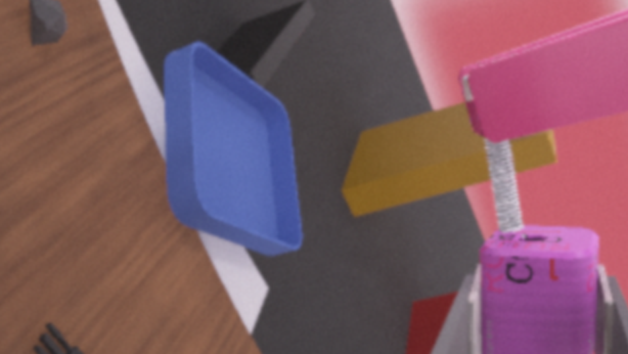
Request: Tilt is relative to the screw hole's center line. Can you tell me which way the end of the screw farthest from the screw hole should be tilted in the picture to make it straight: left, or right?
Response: Right
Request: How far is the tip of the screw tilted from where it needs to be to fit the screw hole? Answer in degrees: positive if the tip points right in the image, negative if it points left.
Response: +9°
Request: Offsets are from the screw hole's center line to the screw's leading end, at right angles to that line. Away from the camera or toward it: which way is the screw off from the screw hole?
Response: away
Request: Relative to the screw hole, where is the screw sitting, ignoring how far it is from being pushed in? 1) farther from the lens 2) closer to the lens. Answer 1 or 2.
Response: 1
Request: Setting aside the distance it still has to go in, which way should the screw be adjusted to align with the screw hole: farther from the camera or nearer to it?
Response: Nearer
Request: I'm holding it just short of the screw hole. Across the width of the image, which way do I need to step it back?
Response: To the right.
